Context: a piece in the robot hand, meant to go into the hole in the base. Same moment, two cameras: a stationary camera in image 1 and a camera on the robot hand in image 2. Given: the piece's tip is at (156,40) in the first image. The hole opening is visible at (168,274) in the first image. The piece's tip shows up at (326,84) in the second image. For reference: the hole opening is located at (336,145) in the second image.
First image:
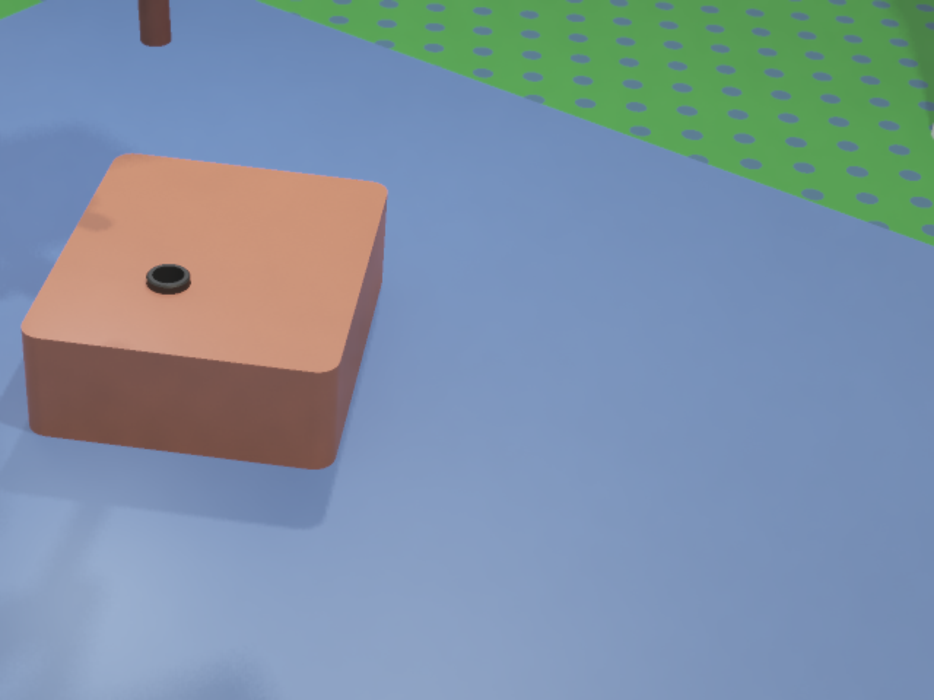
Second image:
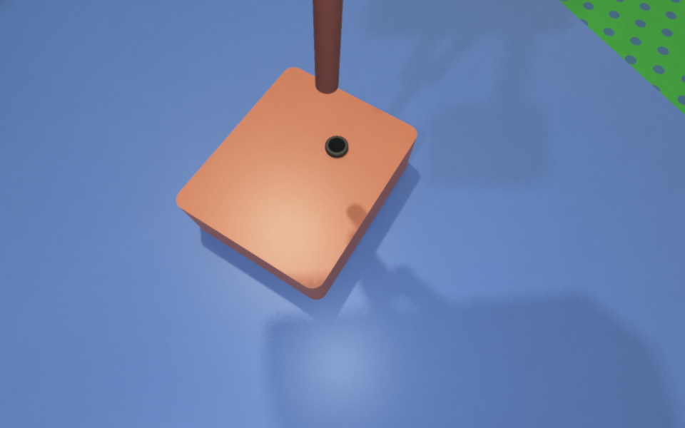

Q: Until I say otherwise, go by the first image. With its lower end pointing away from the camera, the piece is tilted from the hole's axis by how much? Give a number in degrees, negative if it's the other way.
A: 1

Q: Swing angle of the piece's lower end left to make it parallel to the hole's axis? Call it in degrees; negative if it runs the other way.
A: 2

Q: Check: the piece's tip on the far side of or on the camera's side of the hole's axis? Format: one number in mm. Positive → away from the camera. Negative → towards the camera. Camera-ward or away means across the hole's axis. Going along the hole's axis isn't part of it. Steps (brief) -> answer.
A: The first image: lower end at (156,40), hole at (168,274)
The second image: lower end at (326,84), hole at (336,145)
Let g be the gap along the axis, d the offset away from the first image's camera, and s the offset to the right in the first image
s ≈ -1.5 mm
In the first image it looks 52.0 mm out along the axis: 0.84 g + 0.54 d = 52.0
In the second image it looks 17.3 mm out along the axis: 0.54 g - 0.8 d + 0.26 s = 17.3
Solving: g = 53.1 mm, d = 13.7 mm
So: 13.7
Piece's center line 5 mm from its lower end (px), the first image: (154,19)
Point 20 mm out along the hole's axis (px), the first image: (166,200)
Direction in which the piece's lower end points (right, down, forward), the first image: [-0.05, 0.81, 0.59]
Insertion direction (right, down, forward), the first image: [-0.08, 0.82, 0.57]
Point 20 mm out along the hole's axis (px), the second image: (336,116)
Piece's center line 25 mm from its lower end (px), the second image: (327,8)
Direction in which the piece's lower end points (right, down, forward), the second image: [-0.06, 0.36, 0.93]
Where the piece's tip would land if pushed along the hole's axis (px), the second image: (330,171)
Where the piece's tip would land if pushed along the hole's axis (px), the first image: (161,244)
